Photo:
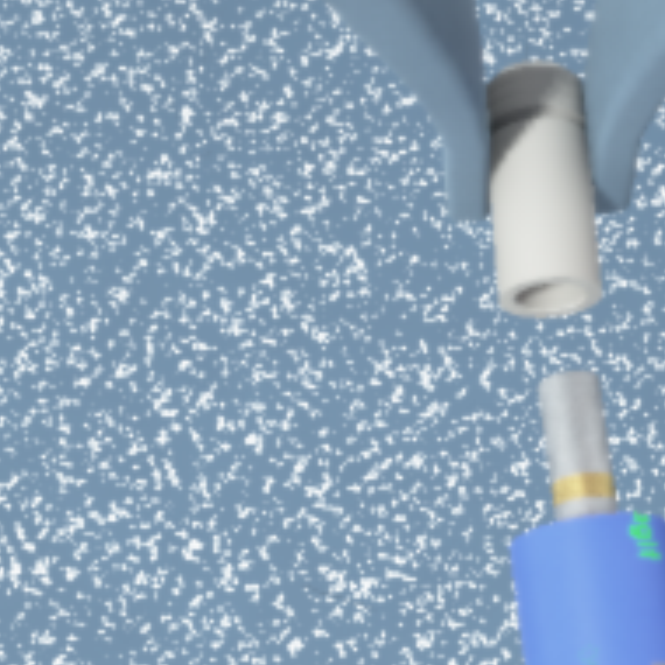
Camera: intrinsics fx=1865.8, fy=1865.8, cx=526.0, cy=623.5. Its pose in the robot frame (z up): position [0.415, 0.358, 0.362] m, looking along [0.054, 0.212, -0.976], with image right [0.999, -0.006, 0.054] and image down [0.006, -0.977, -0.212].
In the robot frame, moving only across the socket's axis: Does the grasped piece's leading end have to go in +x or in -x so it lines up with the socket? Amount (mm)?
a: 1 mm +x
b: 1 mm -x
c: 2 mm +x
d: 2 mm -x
b

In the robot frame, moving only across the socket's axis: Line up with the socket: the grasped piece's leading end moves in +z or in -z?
-z

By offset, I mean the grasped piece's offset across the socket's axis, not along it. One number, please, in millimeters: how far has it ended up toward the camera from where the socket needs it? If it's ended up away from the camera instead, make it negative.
+2 mm

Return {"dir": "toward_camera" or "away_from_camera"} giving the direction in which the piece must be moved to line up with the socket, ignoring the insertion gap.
{"dir": "away_from_camera"}

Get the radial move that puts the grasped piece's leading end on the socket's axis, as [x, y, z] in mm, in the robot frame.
[-0.8, -0.1, -2.1]

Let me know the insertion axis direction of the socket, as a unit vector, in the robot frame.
[-0.07, 1.00, -0.01]

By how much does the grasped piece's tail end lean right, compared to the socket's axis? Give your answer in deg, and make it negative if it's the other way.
3
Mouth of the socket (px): (550, 297)
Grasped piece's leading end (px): (568, 381)
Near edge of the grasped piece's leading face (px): (567, 370)
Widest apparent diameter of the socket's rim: 69 px
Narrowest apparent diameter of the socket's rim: 26 px
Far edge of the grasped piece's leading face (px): (569, 391)
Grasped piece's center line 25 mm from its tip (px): (603, 628)
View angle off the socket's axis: 68°
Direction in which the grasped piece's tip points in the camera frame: [-0.13, -0.97, 0.21]
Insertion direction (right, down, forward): [-0.08, -0.97, 0.21]
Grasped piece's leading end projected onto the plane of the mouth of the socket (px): (560, 289)
